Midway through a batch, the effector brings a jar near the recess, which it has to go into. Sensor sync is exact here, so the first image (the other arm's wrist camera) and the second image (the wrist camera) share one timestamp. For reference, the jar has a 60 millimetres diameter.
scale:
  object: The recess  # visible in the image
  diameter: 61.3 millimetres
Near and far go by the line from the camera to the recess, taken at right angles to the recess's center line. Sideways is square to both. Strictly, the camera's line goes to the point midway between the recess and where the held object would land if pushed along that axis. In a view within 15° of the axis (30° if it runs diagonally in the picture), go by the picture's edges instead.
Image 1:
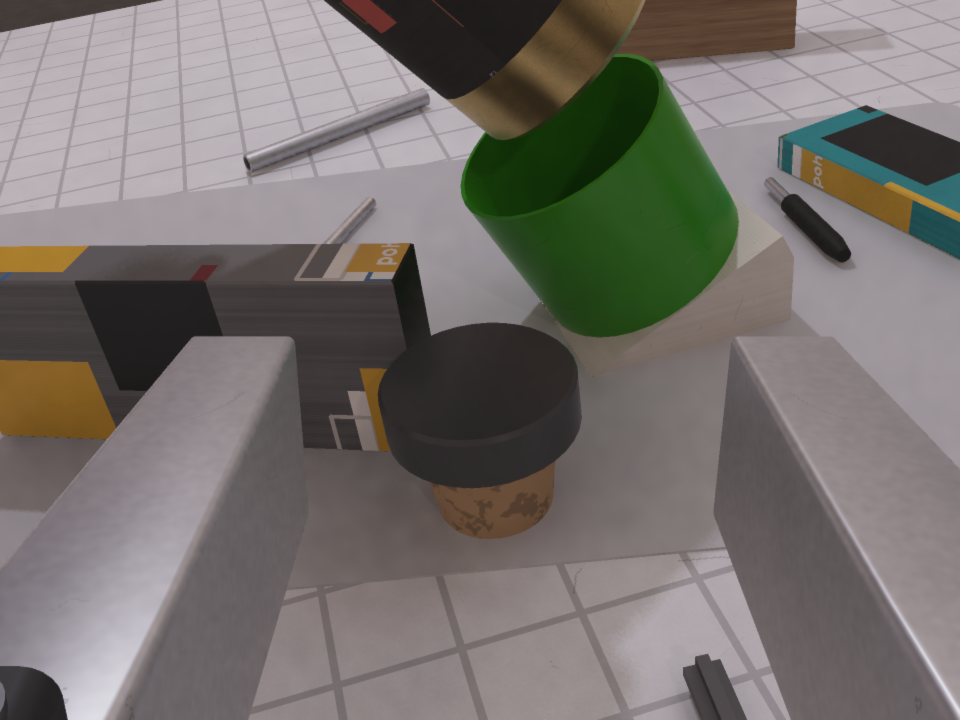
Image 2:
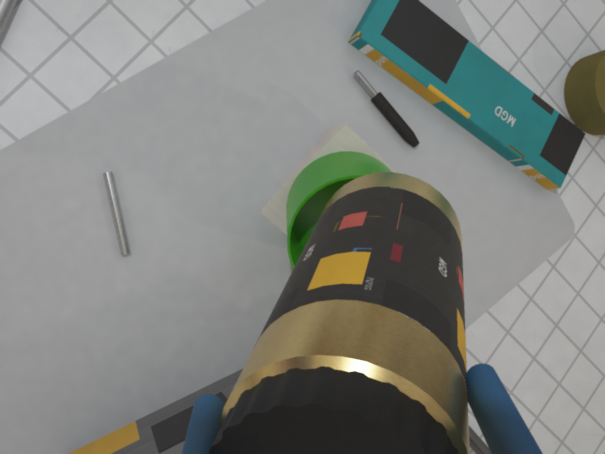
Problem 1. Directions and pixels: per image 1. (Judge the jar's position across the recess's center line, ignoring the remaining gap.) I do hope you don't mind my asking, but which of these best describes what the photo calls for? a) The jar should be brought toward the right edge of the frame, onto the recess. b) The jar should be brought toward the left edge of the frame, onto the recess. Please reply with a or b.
b
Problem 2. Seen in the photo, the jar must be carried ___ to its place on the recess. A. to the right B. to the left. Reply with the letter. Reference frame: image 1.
B
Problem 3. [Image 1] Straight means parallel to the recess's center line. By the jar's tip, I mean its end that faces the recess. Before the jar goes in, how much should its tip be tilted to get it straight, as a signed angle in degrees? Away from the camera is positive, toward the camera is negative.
+5.9°
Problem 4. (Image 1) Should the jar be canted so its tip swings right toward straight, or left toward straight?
Left
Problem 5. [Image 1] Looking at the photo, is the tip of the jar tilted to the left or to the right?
To the right.
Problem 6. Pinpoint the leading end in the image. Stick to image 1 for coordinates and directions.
[568, 49]
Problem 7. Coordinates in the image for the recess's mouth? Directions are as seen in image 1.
[557, 134]
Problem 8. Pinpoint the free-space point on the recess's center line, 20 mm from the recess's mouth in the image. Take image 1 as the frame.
[519, 78]
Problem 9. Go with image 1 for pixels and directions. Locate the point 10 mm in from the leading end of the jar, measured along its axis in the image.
[541, 24]
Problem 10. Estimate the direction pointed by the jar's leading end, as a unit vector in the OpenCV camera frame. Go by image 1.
[0.74, 0.51, 0.44]
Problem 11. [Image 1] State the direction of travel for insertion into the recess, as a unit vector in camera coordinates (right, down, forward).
[0.54, 0.60, 0.59]
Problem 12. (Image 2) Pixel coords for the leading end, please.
[388, 237]
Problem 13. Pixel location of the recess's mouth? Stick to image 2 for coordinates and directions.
[356, 242]
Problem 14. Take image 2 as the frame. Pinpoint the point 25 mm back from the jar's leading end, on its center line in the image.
[382, 264]
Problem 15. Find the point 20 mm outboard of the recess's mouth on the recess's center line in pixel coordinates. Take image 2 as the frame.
[361, 259]
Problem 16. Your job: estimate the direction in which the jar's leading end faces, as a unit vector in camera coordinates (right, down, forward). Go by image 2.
[0.23, -0.40, 0.89]
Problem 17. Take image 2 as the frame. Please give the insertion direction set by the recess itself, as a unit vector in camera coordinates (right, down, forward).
[-0.02, -0.33, 0.94]
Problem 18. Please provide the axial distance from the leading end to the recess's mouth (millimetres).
19
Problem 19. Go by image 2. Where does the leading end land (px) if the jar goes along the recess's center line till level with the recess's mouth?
[381, 223]
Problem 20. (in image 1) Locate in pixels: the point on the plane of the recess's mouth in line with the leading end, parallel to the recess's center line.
[602, 103]
